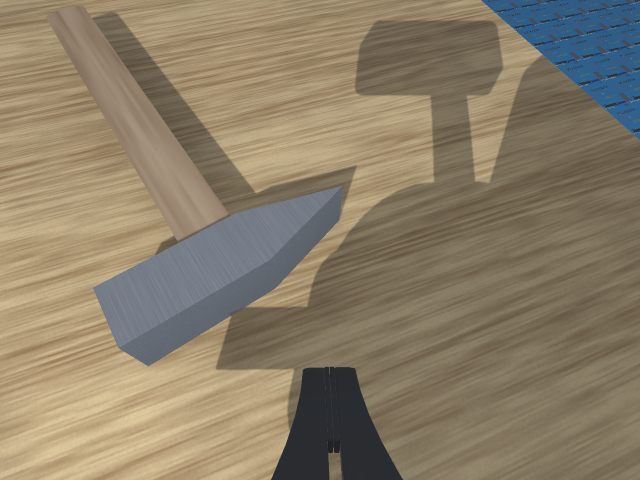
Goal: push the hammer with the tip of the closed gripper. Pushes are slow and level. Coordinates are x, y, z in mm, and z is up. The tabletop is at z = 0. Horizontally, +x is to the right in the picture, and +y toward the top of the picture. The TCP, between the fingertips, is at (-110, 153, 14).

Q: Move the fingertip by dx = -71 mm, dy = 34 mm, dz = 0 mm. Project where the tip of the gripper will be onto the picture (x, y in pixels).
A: (106, 261)

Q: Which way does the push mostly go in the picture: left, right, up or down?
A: left

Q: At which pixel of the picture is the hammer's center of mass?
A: (206, 248)

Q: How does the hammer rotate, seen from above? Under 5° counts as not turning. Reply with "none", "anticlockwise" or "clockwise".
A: clockwise
